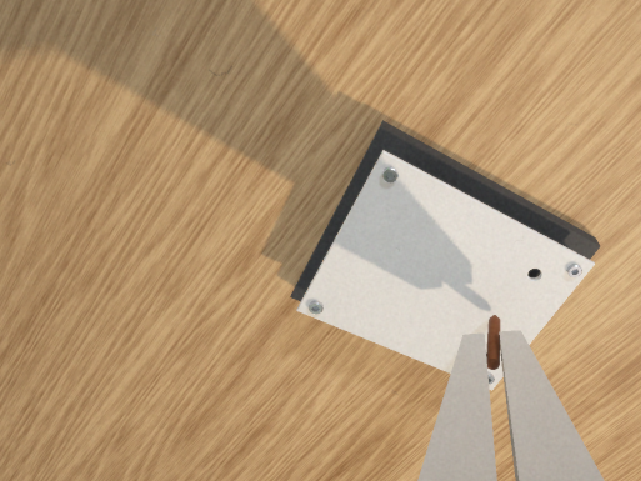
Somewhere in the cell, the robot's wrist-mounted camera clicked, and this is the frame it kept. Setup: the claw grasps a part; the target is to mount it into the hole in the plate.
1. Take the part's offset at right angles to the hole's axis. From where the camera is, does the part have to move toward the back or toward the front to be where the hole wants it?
front

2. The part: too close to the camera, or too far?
Too far

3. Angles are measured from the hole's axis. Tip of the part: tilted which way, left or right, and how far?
6° to the right

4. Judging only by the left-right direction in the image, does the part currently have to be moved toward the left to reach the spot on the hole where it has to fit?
No

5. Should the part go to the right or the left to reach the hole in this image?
The right

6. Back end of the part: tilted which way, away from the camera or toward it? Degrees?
Toward the camera, 7°

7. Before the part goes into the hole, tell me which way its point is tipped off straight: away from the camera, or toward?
Away
